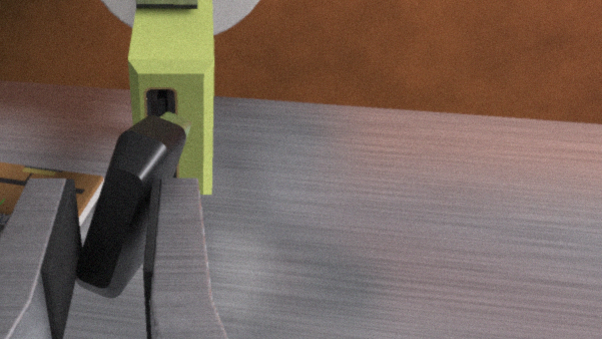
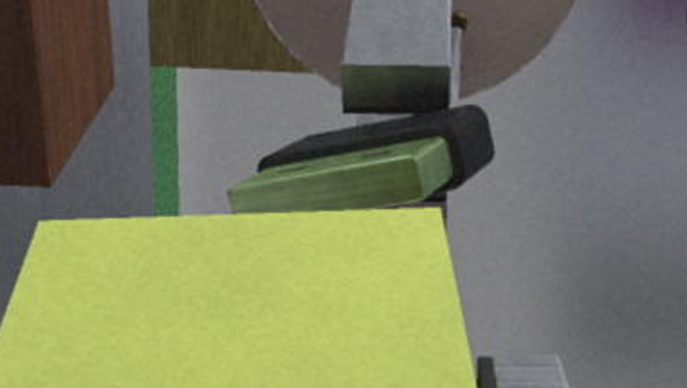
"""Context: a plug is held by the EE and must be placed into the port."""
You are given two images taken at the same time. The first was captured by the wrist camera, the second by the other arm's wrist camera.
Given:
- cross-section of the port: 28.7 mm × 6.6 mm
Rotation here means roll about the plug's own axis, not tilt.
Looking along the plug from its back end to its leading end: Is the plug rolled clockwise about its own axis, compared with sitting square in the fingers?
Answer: Yes

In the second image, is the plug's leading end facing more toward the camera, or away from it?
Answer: Toward

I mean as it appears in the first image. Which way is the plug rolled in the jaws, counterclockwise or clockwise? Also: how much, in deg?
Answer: Clockwise, 19°

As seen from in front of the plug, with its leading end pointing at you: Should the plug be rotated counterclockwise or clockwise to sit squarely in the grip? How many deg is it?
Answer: Clockwise, 19°
